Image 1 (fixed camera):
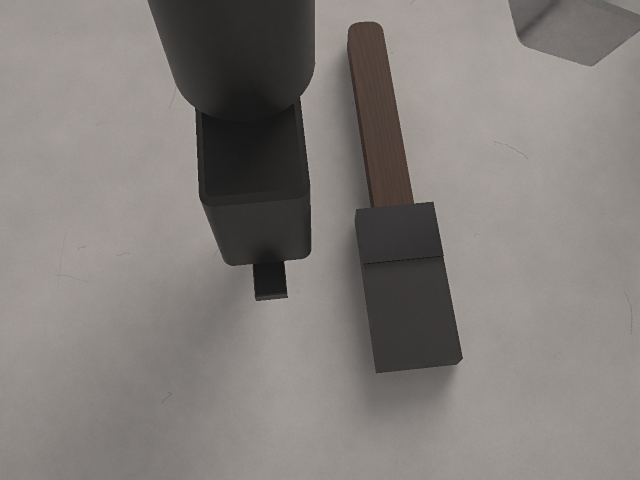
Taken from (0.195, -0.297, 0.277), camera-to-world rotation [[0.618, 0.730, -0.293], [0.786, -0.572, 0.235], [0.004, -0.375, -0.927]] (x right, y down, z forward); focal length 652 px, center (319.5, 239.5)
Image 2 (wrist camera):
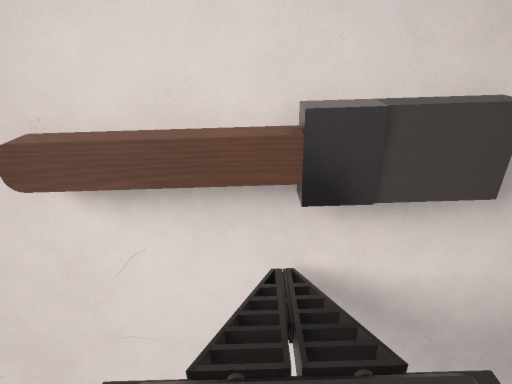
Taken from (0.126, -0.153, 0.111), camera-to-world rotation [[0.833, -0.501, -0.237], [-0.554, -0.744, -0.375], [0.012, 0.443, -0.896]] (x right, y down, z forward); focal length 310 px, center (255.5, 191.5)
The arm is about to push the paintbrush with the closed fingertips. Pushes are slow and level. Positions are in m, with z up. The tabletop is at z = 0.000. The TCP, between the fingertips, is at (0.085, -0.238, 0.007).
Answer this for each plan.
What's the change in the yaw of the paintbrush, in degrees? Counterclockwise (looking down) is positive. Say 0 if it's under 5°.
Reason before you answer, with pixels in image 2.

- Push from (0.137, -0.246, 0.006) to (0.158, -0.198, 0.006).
Center of mass: (290, 154)
Path: (401, 234) to (408, 104)
Looking along the push, its line passes 0.041 m right of the center of mass.
Pushing on the right turns it counterclockwise.
Answer: 22
